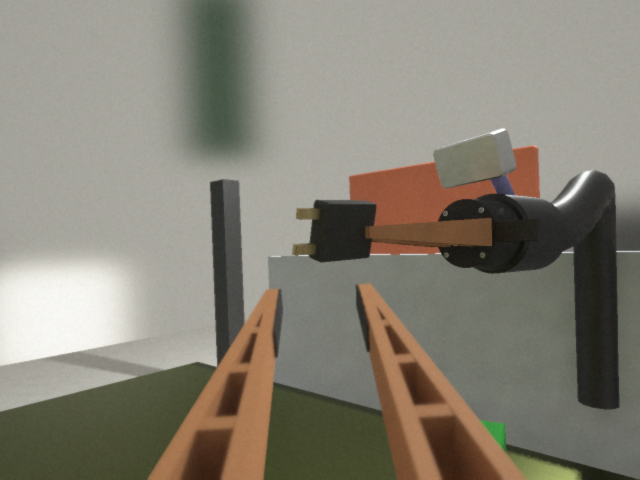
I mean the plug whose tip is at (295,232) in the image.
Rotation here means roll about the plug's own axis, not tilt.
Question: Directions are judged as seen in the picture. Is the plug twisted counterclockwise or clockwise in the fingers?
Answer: Clockwise
